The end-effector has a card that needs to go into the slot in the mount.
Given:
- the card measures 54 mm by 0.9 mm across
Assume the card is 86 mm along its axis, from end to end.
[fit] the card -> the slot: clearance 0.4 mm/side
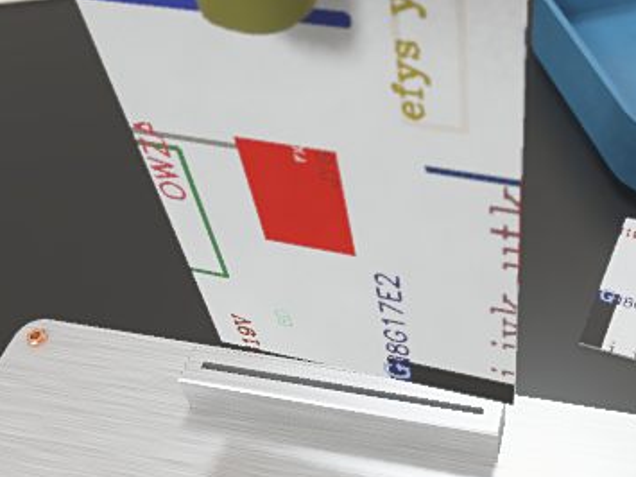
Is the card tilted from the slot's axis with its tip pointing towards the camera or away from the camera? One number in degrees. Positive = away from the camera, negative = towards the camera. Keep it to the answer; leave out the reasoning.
0
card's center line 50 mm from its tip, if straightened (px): [322, 133]
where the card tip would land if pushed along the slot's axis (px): [367, 403]
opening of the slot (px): [338, 387]
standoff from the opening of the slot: 0.0100 m
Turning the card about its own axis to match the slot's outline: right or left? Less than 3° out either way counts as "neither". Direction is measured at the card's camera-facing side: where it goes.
right
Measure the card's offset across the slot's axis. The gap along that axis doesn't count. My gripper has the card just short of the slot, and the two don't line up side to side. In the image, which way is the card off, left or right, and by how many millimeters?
Right, 4.6 mm
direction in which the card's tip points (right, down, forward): [0.08, 0.59, 0.80]
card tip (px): [362, 370]
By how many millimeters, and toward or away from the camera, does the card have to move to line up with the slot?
4.7 mm away from the camera.
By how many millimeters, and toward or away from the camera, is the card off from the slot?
4.7 mm toward the camera.
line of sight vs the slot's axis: 36°
